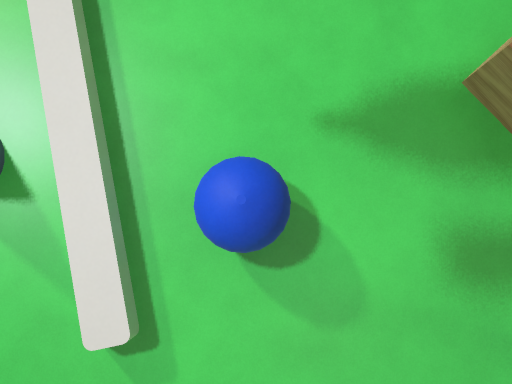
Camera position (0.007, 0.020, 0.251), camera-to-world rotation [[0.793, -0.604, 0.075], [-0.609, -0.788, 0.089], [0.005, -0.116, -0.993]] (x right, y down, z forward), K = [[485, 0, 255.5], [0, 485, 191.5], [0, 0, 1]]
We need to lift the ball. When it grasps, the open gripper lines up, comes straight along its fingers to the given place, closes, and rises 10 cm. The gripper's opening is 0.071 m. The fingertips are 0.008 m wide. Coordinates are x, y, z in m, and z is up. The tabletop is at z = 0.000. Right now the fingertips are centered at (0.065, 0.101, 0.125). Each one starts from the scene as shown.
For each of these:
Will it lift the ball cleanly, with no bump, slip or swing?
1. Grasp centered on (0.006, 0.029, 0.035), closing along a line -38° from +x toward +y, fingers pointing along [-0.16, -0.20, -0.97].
No.
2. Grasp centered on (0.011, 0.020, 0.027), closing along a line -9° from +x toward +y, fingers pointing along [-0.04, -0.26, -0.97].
No.
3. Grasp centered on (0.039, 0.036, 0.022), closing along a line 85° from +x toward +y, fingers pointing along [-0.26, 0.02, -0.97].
No.
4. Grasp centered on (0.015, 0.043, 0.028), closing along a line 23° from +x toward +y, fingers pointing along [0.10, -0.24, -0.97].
Yes.
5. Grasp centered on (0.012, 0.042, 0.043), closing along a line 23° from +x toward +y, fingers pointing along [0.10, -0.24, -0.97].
No.
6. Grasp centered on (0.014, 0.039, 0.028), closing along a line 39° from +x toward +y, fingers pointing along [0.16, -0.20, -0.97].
Yes.
